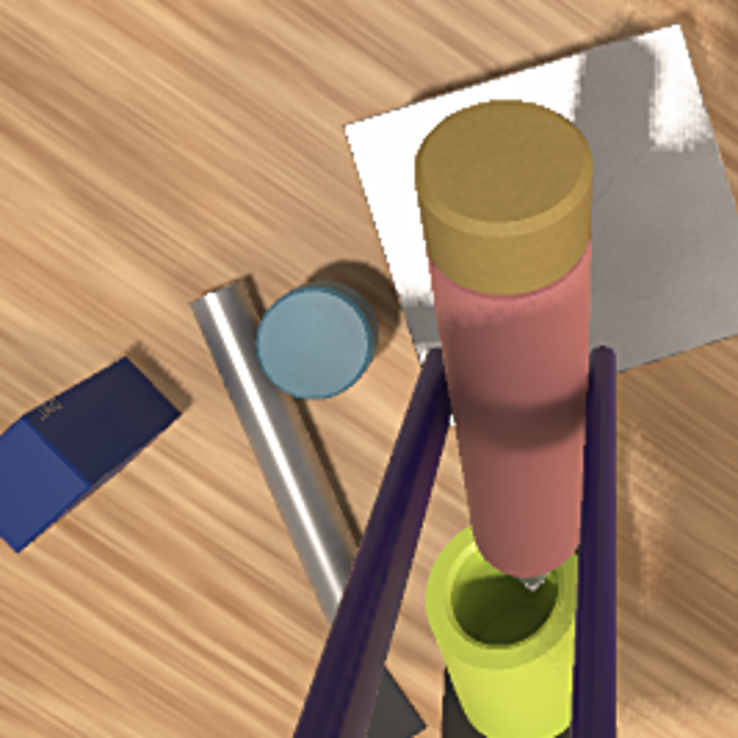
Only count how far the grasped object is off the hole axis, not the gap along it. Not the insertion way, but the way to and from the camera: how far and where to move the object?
3 mm farther from the camera
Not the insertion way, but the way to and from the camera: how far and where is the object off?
3 mm too close to the camera
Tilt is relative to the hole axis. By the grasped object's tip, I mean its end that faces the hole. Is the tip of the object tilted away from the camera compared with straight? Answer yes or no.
yes
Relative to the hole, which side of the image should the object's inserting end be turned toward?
Right
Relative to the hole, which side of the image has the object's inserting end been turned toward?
Left
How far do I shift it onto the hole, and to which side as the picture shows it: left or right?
5 mm to the left
